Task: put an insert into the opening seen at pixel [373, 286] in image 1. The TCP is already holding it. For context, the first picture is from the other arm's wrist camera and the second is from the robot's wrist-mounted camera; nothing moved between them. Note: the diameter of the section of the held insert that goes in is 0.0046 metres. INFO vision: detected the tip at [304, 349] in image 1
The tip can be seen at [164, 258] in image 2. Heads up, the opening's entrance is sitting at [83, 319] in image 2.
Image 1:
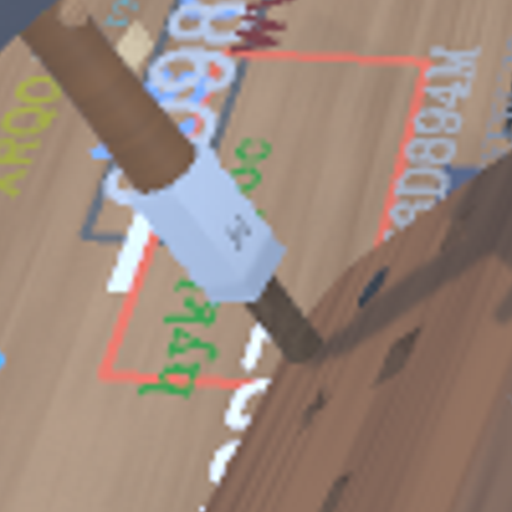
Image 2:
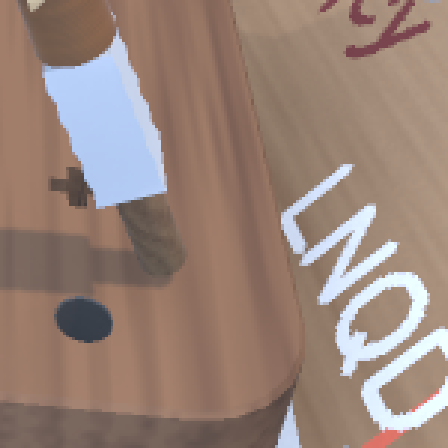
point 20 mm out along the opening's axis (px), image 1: [228, 185]
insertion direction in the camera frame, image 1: [0.74, 0.56, 0.39]
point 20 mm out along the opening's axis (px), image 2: [119, 155]
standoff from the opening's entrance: 1.6 mm
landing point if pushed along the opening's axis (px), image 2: [161, 270]
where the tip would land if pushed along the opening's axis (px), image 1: [315, 356]
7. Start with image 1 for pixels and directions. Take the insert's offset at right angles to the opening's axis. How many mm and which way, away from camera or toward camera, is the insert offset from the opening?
2.8 mm away from the camera.
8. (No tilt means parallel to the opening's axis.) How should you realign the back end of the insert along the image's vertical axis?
Tilt it down
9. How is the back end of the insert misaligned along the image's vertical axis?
Tilted up
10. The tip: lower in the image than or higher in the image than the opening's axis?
lower
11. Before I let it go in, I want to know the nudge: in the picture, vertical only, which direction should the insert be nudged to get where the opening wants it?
Up
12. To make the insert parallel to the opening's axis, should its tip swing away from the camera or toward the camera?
toward
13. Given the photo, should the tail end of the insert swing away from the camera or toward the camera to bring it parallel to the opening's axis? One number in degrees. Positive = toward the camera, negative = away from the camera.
-21.3
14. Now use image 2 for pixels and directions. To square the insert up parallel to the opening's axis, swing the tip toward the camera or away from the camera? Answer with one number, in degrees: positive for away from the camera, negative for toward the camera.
-8.7
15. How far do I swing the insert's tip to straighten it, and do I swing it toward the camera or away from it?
8.7°, toward the camera
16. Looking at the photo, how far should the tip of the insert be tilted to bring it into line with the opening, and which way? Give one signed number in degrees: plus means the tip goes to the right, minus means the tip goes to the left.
-24.9°
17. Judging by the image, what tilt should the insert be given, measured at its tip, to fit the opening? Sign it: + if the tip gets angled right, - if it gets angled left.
-24.9°
